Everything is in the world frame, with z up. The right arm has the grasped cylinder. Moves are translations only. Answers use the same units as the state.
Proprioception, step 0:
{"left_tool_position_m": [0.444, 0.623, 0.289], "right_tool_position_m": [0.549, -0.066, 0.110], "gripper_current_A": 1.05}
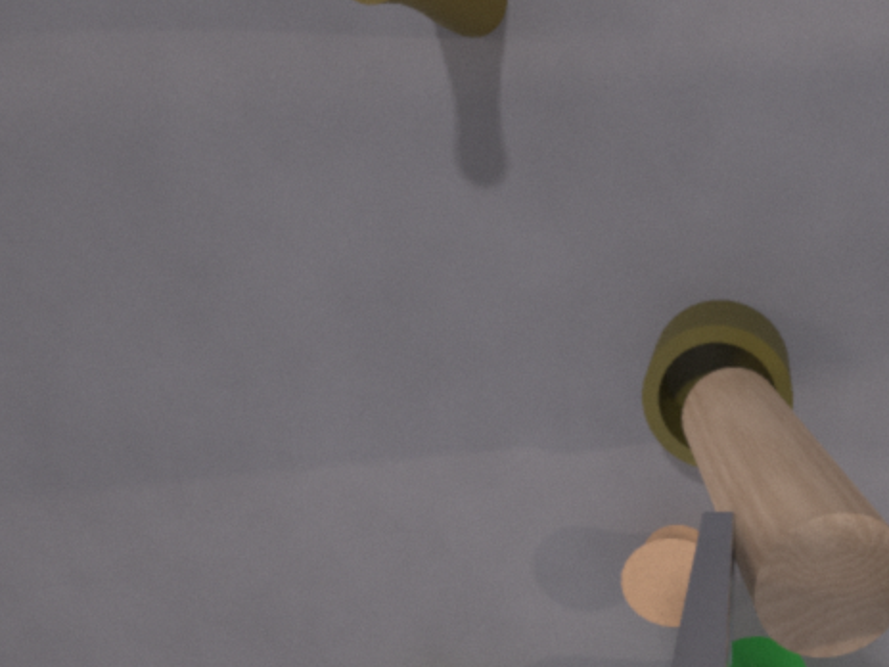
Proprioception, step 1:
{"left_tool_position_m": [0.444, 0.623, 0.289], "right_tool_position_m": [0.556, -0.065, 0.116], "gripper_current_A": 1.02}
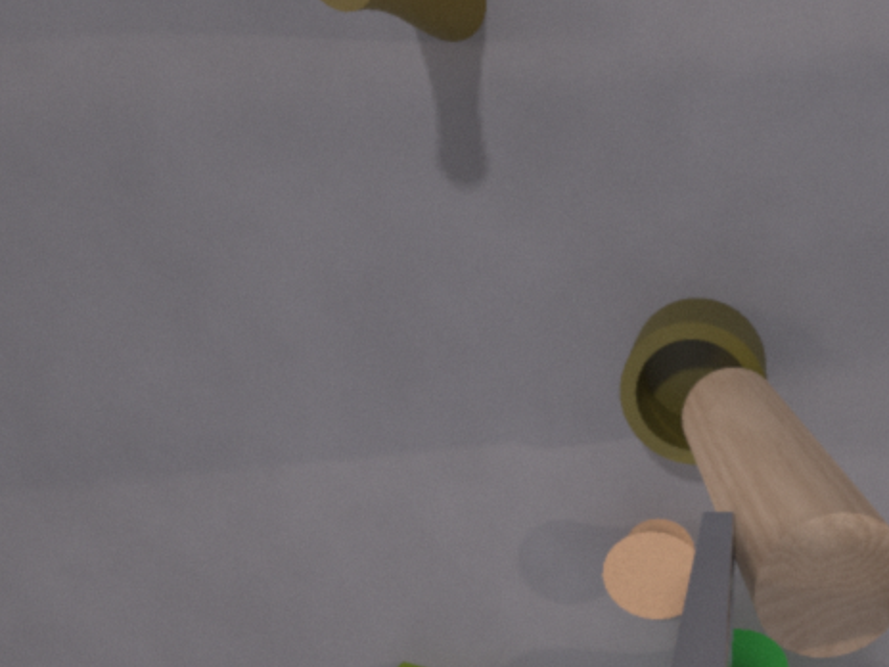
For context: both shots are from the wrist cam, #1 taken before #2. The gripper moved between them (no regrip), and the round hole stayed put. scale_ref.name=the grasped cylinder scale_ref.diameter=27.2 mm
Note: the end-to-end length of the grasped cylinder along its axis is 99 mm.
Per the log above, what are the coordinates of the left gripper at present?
[0.444, 0.623, 0.289]
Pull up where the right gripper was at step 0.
[0.549, -0.066, 0.110]
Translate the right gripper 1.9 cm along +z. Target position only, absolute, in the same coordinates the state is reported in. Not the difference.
[0.556, -0.065, 0.135]
